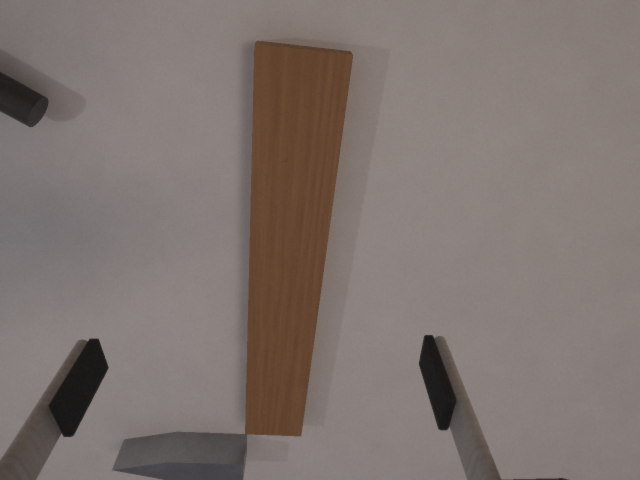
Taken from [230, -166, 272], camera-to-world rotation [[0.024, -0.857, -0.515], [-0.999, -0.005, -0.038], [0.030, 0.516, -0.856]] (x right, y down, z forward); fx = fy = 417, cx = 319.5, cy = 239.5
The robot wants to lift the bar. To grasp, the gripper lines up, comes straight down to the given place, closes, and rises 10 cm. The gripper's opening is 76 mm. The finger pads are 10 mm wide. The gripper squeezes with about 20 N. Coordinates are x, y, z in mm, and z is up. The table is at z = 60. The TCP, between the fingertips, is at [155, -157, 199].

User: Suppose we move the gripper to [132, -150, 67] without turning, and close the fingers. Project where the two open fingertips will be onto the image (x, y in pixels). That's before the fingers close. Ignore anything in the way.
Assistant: [202, 199] and [343, 199]

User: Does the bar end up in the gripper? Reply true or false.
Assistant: true

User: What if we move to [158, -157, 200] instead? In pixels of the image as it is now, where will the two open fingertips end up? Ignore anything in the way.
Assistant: [100, 343] and [423, 339]

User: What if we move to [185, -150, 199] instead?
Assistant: [30, 245] and [406, 244]
